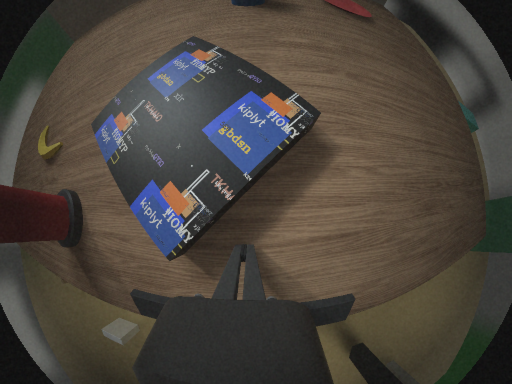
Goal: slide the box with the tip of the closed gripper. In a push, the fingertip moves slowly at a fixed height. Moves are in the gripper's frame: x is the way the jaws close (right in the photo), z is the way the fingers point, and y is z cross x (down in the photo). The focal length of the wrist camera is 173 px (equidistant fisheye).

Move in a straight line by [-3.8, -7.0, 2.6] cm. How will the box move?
It slides along with almost no turn.
